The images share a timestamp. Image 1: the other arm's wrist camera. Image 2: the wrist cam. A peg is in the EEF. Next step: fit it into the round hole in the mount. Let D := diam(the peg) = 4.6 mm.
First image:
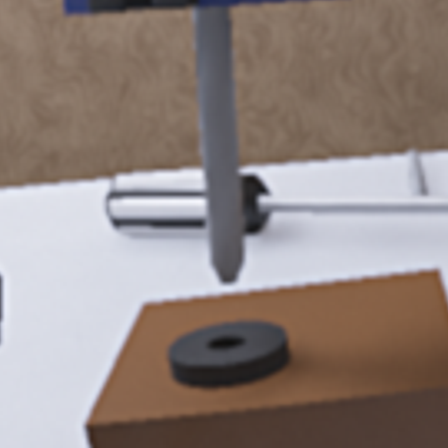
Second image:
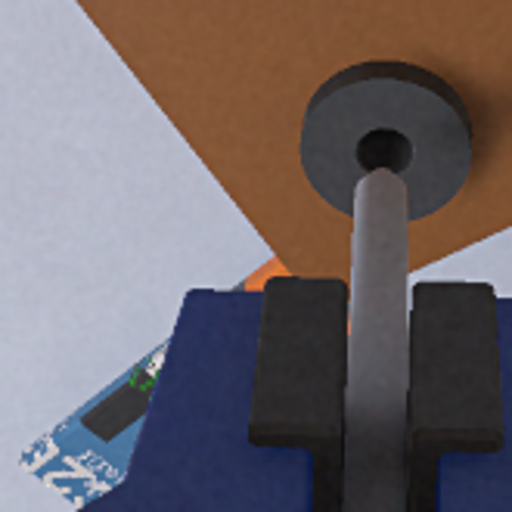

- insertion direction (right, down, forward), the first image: [0.13, 0.95, 0.28]
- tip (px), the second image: (382, 179)
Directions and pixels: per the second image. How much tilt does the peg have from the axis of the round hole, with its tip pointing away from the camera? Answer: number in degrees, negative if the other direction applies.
5
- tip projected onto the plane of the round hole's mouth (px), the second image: (386, 133)
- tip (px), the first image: (228, 283)
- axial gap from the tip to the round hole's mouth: 7.1 mm
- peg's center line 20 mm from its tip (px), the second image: (378, 305)
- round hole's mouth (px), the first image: (227, 342)
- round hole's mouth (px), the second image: (385, 153)
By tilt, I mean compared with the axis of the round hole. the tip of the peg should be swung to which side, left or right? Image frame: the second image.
right
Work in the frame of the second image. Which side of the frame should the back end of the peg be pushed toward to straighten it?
Left
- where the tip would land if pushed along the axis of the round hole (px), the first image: (237, 336)
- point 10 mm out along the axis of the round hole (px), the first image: (214, 266)
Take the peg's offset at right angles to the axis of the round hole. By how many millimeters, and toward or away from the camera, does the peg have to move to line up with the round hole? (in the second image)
2.0 mm away from the camera.
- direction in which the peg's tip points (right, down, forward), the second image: [0.01, -0.60, 0.80]
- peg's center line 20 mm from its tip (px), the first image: (218, 124)
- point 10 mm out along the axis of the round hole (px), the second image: (379, 217)
